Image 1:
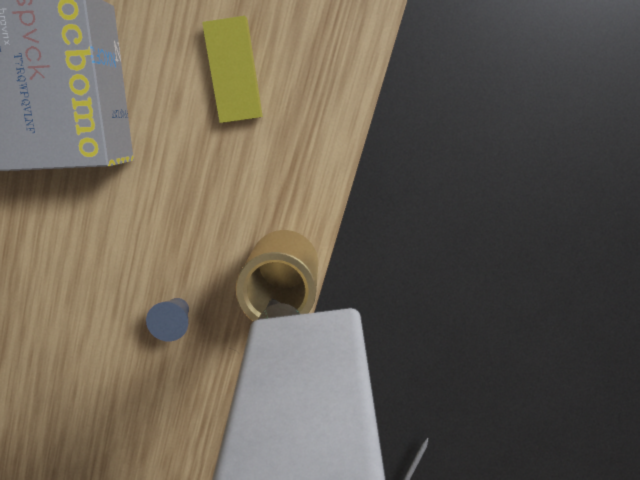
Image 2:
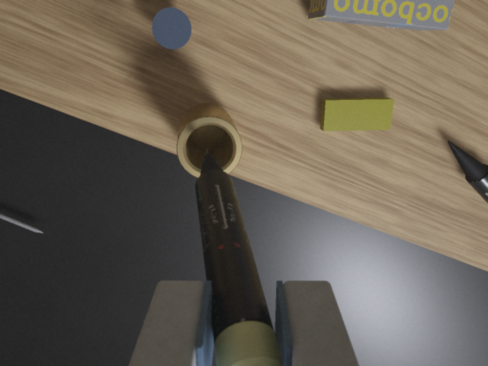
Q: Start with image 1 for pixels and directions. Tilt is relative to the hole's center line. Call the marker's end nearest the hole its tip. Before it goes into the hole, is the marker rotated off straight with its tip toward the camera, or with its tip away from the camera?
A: It's rotated with its tip away from the camera.
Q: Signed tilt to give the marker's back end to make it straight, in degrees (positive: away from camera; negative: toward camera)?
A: +8°
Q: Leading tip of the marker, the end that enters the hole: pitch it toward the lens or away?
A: Toward the lens
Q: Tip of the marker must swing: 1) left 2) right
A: 2
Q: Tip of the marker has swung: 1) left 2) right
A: 1
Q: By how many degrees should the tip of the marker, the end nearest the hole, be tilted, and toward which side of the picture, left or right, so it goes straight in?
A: 9° to the right
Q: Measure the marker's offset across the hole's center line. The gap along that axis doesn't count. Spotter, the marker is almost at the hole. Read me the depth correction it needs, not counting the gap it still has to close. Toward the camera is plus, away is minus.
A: +2 mm
